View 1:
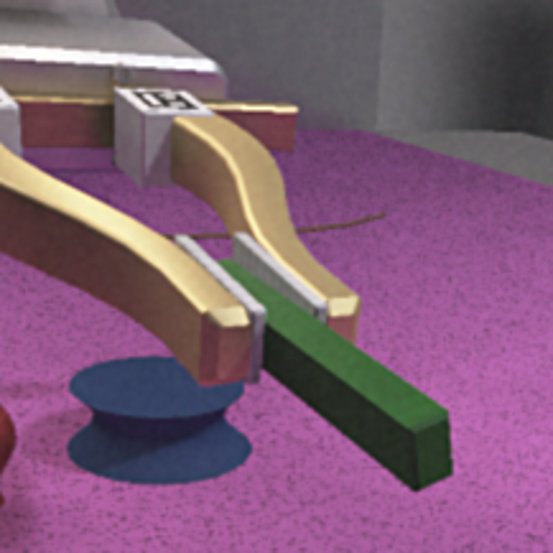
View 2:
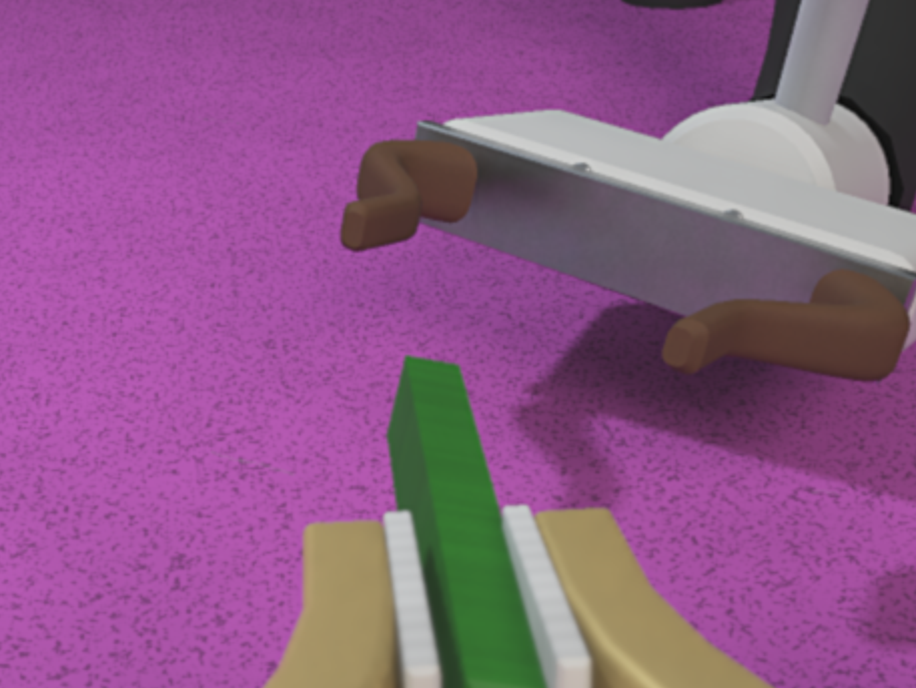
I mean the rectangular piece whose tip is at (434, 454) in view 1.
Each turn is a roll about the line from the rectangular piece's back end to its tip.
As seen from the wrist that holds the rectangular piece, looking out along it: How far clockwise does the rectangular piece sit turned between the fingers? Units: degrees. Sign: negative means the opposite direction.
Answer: 14
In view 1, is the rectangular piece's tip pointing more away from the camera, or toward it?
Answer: Toward
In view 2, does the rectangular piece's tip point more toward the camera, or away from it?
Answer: Away
